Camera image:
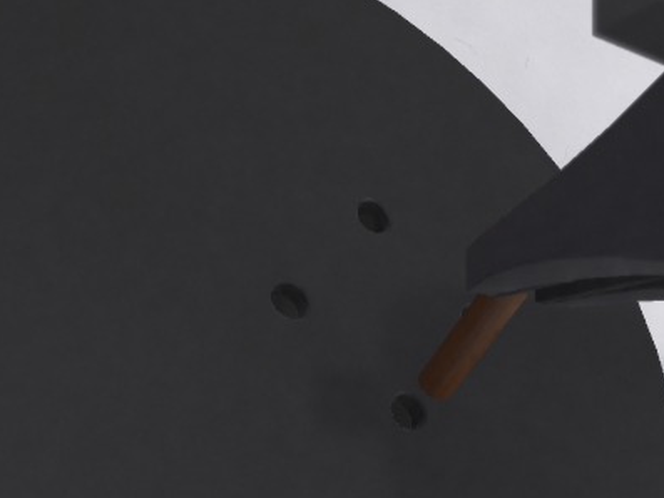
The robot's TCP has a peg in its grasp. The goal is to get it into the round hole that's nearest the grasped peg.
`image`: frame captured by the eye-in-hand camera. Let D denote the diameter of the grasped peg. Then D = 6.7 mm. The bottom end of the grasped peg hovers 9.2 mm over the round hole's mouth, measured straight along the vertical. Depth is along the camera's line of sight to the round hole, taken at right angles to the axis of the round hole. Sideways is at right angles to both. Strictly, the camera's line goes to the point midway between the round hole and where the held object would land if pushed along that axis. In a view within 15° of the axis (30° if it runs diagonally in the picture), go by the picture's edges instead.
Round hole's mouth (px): (408, 410)
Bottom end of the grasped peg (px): (432, 388)
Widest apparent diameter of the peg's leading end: 29 px
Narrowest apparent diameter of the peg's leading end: 17 px
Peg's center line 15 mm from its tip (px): (474, 332)
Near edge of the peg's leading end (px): (424, 392)
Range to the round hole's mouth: 16.9 cm
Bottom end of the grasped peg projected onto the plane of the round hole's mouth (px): (407, 405)

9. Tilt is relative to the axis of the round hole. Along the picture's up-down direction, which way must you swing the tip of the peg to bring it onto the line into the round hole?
Upward

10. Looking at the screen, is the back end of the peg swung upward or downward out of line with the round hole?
upward

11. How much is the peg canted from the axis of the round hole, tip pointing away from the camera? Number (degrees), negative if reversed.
-12
